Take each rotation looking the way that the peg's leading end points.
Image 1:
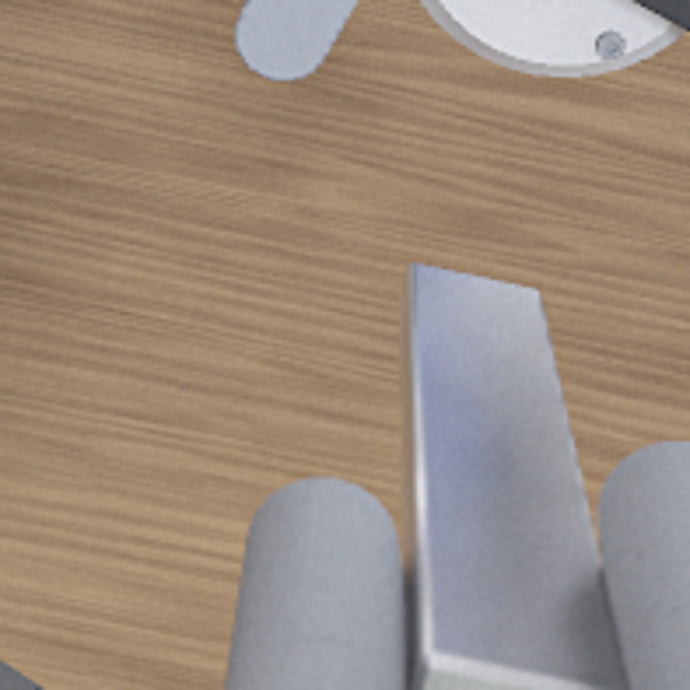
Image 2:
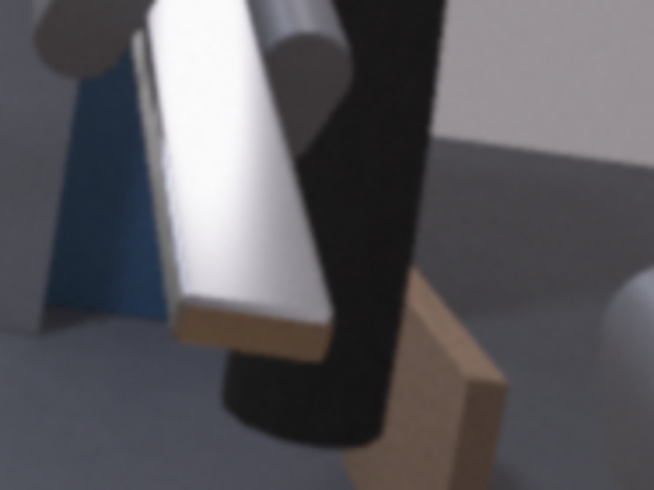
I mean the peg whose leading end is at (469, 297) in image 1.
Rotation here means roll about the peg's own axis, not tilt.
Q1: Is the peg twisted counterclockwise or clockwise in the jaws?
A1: Clockwise

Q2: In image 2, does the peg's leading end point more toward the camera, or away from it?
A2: Toward

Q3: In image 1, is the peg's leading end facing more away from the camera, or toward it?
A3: Away

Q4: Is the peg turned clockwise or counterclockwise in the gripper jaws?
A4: Clockwise
